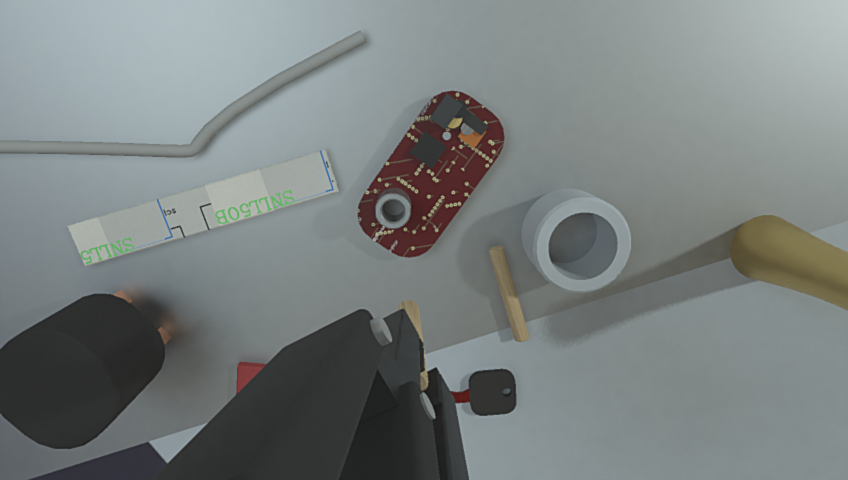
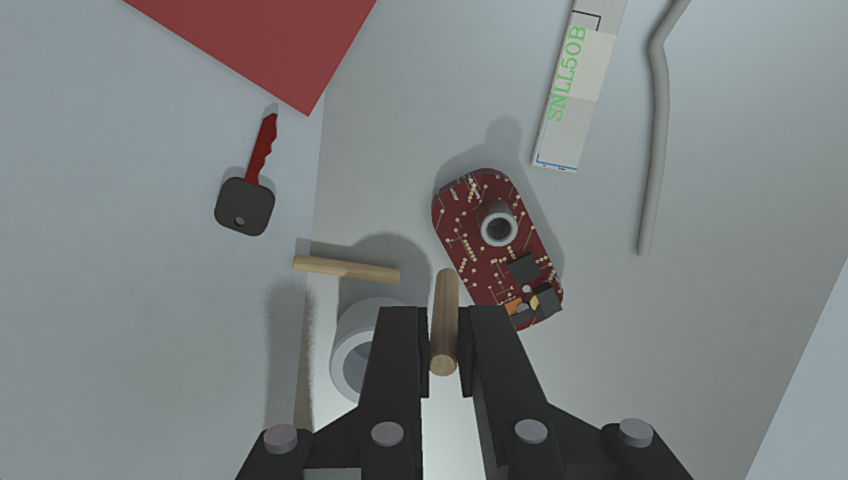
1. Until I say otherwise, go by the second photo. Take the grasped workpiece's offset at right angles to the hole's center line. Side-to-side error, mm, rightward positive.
-18.8 mm
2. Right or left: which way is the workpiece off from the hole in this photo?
It's off to the left.
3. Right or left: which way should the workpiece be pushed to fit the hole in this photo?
It should be pushed to the right.
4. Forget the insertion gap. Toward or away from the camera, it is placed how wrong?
Too much toward the camera
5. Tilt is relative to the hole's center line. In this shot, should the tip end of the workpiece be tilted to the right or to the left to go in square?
It should be tilted to the left.
